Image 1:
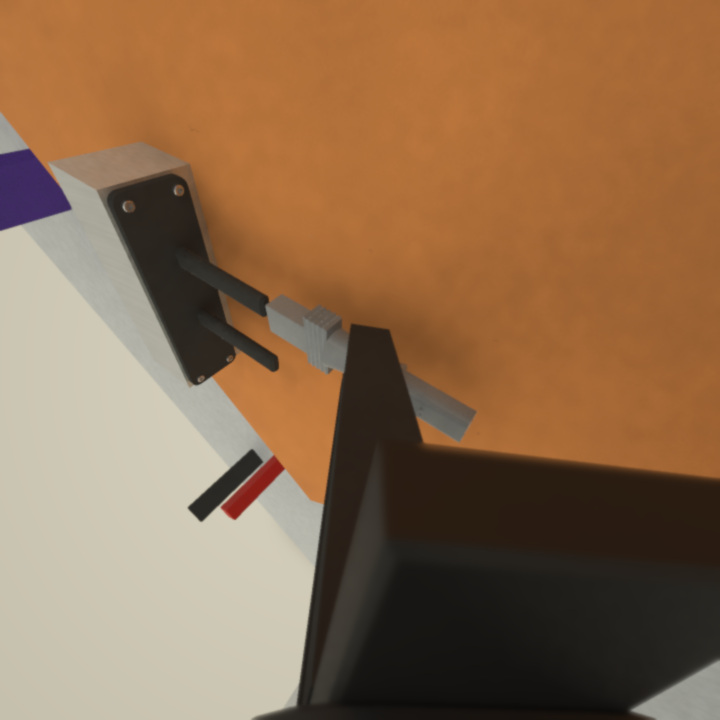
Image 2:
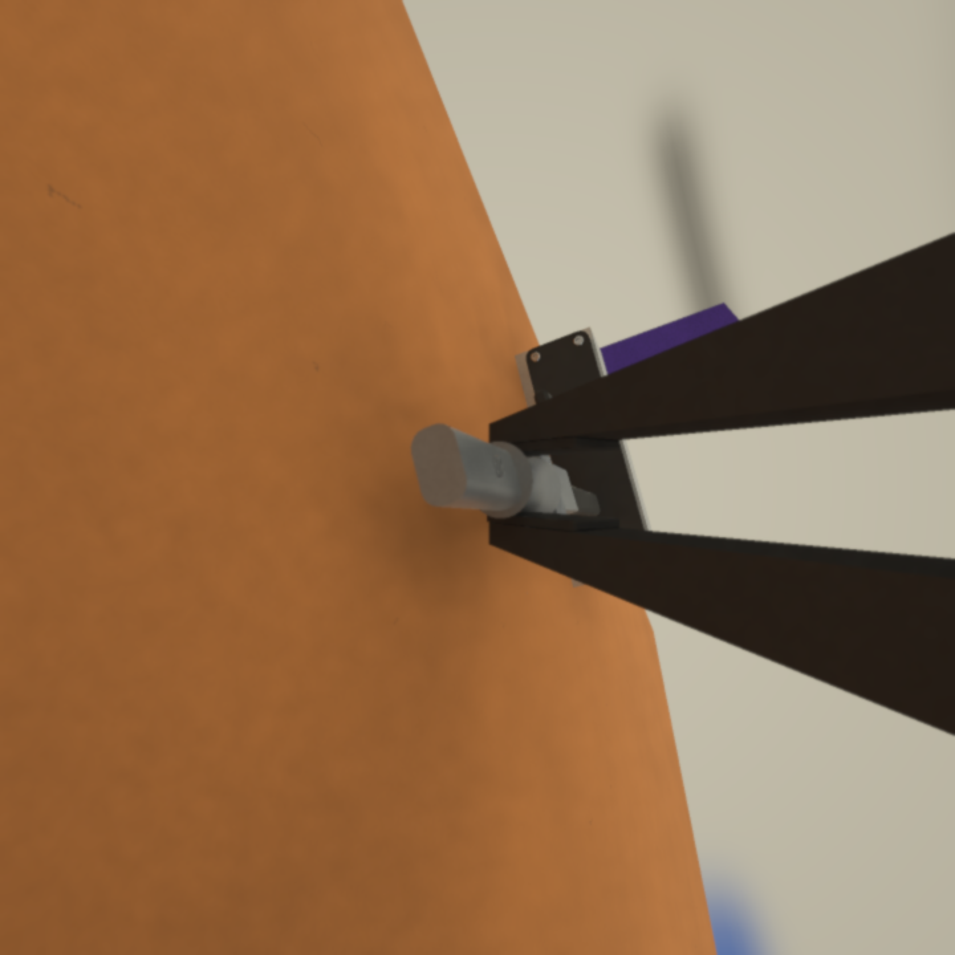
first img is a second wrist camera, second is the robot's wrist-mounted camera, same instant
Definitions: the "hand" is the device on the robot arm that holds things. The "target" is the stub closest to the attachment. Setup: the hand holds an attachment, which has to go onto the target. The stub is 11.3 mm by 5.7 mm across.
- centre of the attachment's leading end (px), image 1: (276, 312)
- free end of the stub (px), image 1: (267, 307)
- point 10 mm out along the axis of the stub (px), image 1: (283, 317)
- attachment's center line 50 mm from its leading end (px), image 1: (366, 366)
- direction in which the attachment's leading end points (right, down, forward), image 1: [-0.81, -0.48, 0.33]
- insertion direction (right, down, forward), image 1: [-0.81, -0.48, 0.33]
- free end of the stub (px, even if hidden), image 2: (567, 499)
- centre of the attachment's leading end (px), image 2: (559, 494)
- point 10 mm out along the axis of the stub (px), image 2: (561, 497)
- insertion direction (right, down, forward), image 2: [0.35, 0.08, 0.93]
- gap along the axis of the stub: 3.4 mm
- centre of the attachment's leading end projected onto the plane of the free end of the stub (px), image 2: (561, 494)
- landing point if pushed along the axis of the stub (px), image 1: (270, 309)

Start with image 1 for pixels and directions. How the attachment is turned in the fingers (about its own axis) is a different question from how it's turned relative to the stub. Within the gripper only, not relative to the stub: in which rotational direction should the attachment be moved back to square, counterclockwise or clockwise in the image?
Clockwise

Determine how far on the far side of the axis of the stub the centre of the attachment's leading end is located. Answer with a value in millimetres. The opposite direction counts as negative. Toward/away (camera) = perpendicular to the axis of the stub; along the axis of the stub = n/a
2.7
